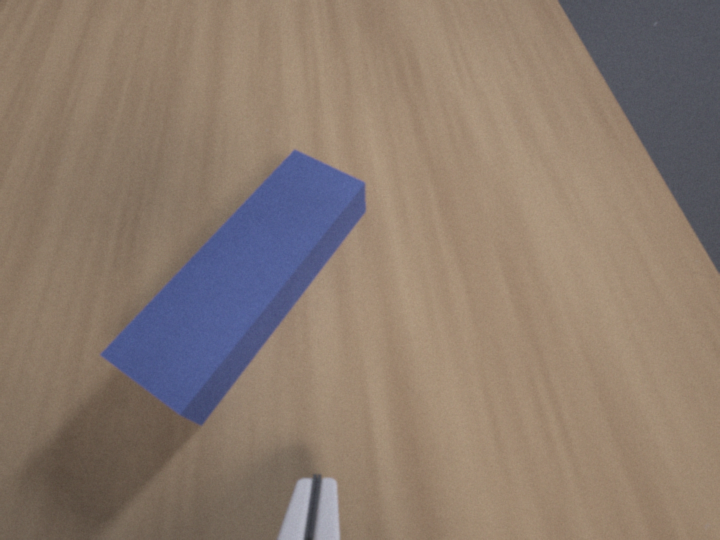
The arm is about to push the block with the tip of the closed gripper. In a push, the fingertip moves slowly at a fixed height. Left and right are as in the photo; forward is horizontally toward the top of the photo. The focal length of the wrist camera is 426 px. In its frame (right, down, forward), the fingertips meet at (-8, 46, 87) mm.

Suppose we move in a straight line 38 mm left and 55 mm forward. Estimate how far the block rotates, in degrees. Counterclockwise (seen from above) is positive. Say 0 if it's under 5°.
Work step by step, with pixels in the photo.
The push goes from (318, 497) to (188, 266).
In the photo, it goes mostly up.
The center of mass is at (253, 272).
The push's line passes left of the center of mass.
Pushing up, left of the center of mass, turns it clockwise.
Answer: -41
